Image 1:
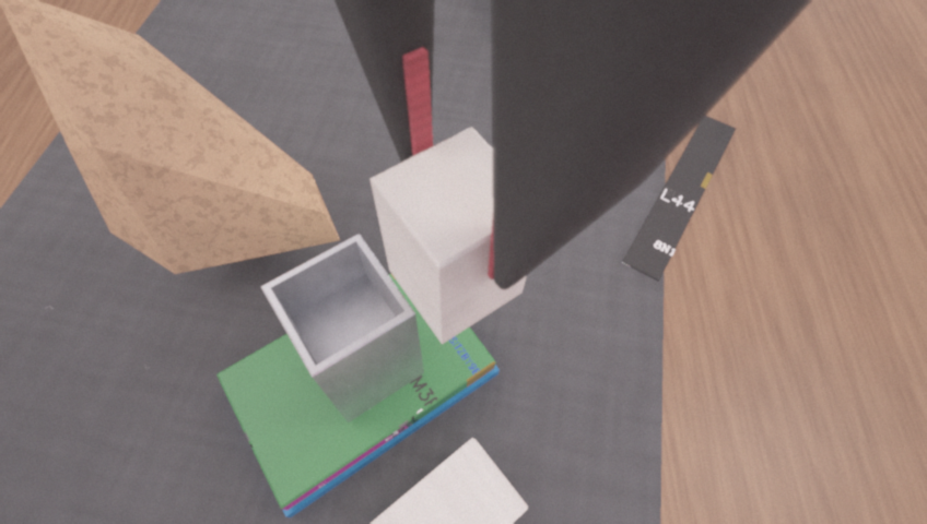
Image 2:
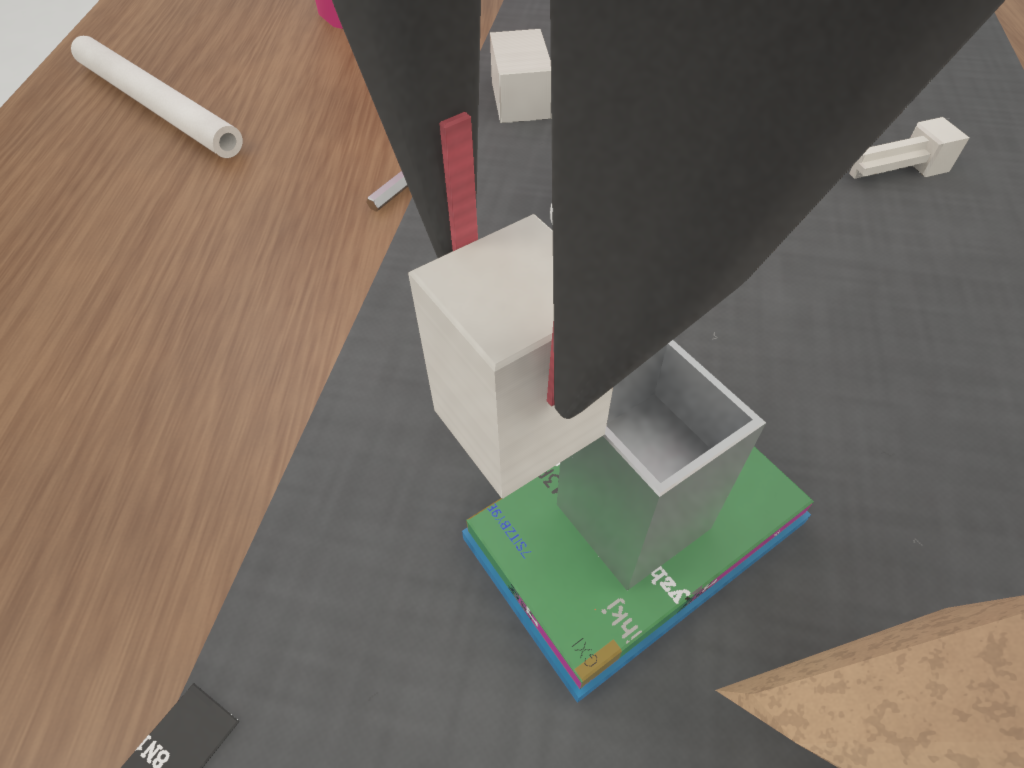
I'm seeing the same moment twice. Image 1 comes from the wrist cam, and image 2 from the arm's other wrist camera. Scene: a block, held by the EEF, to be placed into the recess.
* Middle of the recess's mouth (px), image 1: [337, 299]
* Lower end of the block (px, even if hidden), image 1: [455, 282]
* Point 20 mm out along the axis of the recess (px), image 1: [320, 262]
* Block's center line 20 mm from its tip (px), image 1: [455, 243]
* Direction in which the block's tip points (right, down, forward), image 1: [-0.02, 0.49, 0.87]
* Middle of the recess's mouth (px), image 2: [664, 407]
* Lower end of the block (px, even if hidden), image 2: [518, 423]
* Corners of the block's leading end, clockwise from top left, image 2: [439, 412], [531, 361], [599, 435], [503, 496]
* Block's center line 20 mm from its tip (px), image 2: [517, 362]
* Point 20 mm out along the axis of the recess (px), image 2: [682, 346]
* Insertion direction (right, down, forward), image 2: [0.02, 0.60, 0.80]
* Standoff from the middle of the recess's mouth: 1.3 mm
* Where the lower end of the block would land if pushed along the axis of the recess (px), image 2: [518, 427]
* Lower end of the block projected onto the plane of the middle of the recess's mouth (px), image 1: [455, 284]
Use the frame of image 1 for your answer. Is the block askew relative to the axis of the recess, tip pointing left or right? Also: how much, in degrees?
0°
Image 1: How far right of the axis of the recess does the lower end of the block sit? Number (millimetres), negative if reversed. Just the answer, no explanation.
30.9
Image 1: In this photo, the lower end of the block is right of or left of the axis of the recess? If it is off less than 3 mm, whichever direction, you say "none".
Right
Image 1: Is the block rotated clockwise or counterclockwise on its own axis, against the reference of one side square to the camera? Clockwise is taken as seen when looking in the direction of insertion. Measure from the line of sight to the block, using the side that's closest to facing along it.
Counterclockwise
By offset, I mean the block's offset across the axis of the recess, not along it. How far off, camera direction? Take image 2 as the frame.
10.2 mm too close to the camera.
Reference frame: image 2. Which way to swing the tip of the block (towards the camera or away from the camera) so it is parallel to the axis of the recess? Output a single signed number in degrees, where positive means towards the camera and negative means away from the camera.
0
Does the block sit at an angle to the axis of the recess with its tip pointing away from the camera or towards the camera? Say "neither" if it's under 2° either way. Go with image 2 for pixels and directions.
neither
